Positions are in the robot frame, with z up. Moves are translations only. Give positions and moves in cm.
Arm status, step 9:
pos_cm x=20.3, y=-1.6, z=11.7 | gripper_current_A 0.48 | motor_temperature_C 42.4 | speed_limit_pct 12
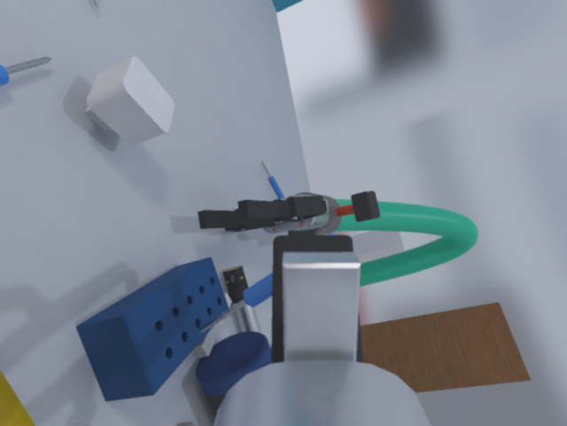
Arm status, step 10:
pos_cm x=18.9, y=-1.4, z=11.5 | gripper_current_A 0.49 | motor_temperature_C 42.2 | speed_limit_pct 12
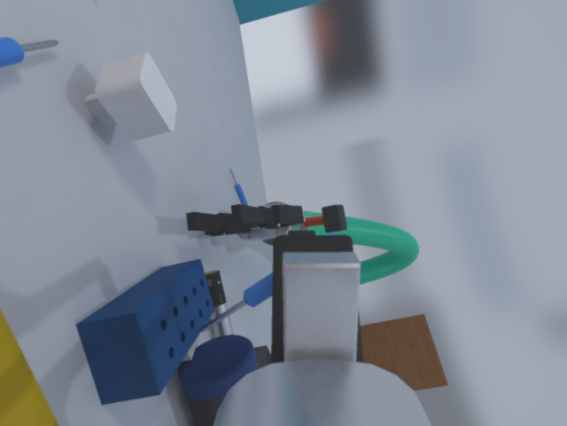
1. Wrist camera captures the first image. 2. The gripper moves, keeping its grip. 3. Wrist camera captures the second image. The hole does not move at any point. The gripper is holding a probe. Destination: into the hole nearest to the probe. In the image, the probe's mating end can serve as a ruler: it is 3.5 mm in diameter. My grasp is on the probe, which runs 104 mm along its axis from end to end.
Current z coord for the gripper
11.5
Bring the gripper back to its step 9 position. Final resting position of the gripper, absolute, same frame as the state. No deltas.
x=20.3, y=-1.6, z=11.7
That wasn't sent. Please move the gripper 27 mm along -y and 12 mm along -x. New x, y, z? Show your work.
Now at x=18.9, y=-1.4, z=11.5
Move by x=-1.2, y=-2.7, z=0.0
x: 18.9 - 1.2 = 17.7
y: -1.4 - 2.7 = -4.1
z: 11.5 + 0.0 = 11.5
So: x=17.7, y=-4.1, z=11.5
